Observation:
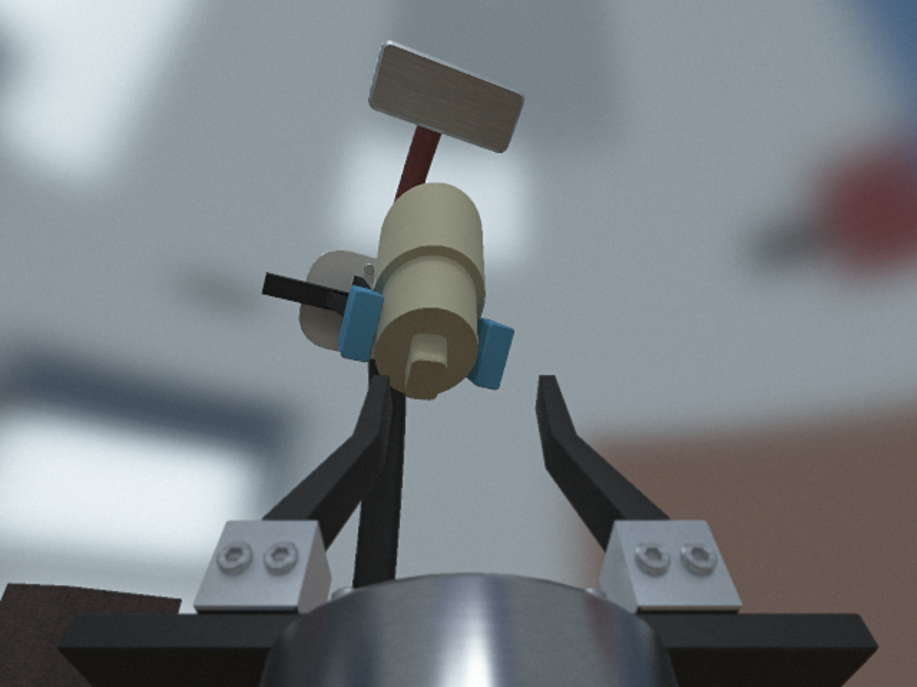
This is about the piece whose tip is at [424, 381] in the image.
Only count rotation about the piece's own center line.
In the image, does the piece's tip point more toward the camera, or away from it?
Toward
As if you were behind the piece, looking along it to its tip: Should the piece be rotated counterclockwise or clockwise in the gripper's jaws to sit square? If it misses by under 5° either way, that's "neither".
Counterclockwise
